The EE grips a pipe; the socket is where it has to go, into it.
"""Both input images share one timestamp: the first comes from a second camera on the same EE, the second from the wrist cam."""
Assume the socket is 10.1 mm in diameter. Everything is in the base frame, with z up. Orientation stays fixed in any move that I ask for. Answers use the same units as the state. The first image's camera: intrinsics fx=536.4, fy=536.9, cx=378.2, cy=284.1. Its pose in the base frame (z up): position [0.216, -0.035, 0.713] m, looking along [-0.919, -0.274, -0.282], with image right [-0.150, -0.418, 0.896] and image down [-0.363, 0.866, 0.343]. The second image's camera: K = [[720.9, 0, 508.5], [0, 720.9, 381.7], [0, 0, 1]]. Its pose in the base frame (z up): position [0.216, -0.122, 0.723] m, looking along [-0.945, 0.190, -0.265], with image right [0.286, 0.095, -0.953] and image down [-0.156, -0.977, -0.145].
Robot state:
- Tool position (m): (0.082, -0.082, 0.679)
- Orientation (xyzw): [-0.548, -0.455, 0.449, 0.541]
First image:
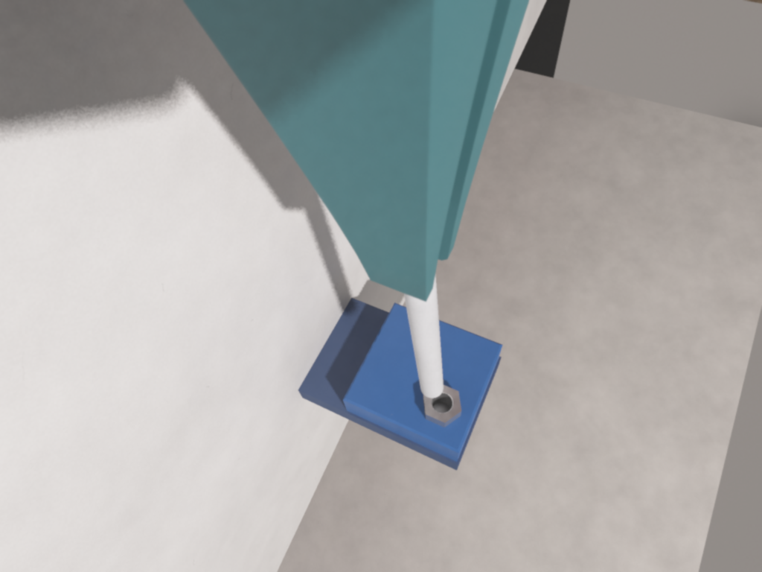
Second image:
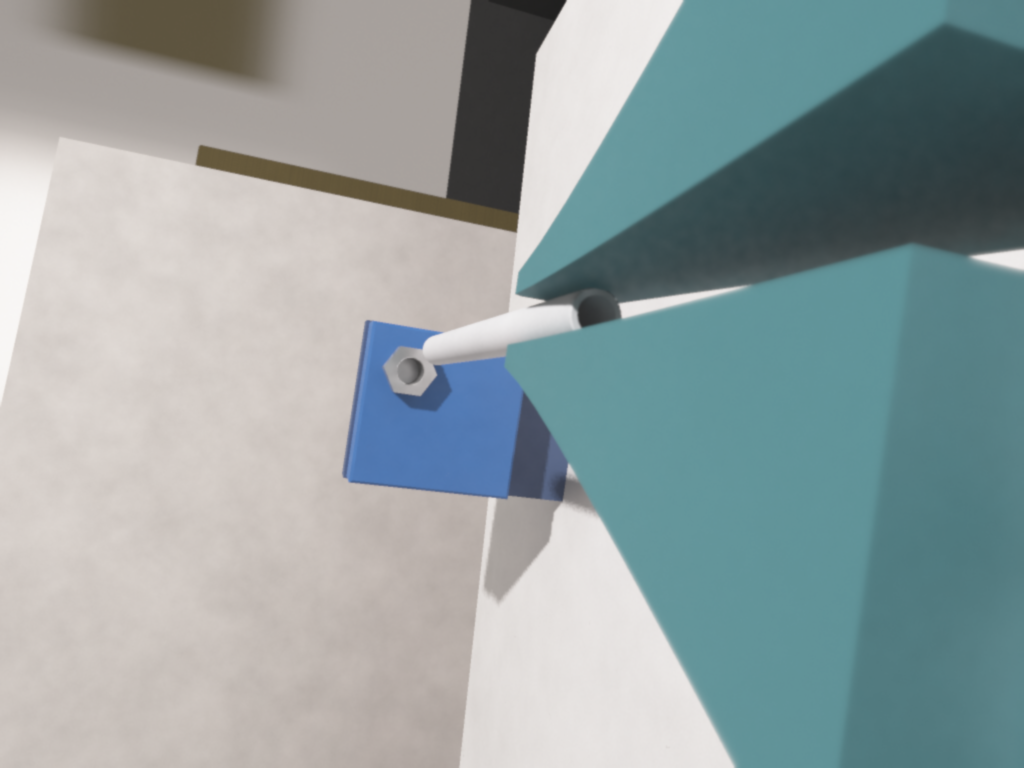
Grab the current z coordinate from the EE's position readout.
0.679 m
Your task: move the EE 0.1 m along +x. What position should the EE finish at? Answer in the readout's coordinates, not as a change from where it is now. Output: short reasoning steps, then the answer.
Now at (0.082, -0.082, 0.679)
Move by (0.100, 0.000, 0.000)
x: 0.082 + 0.100 = 0.182
y: -0.082 + 0.000 = -0.082
z: 0.679 + 0.000 = 0.679
Final answer: (0.182, -0.082, 0.679)
